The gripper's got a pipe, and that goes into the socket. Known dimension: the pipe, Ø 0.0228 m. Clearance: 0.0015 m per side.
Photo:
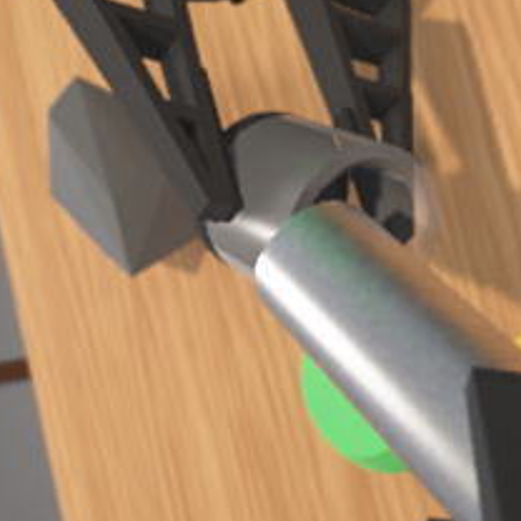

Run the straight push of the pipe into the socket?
Not yet. Tilt the pipe's rear end 12 deg up in the image and 7 deg closer to the camera, pivoting on its leading end. Shift the pipe 7.2 mm up in the image and 10.3 mm farther from the camera. Then slide it straight in.
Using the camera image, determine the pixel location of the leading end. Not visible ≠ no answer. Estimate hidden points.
(316, 261)
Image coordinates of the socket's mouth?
(366, 239)
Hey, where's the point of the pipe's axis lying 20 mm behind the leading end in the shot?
(384, 329)
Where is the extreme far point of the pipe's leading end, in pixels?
(358, 279)
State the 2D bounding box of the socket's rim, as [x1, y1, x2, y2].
[304, 167, 422, 307]
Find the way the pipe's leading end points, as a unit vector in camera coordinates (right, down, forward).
[-0.56, -0.55, 0.62]
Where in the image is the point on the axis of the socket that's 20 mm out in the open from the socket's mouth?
(439, 273)
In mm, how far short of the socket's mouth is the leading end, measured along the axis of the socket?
3.2 mm
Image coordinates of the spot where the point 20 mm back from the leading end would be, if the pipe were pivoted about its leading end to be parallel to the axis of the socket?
(389, 300)
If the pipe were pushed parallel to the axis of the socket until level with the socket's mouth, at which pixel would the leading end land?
(306, 256)
